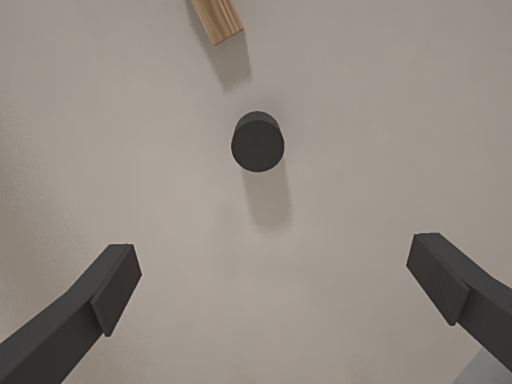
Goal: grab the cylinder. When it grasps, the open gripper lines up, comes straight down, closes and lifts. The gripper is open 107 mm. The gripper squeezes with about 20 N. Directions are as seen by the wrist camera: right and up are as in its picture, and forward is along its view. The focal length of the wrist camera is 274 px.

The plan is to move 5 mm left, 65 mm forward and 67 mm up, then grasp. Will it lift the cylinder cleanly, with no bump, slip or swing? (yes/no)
yes

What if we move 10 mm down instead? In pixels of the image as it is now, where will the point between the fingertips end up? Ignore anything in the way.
(273, 280)

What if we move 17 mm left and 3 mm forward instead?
(230, 252)

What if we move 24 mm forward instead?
(269, 243)

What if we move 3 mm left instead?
(266, 253)
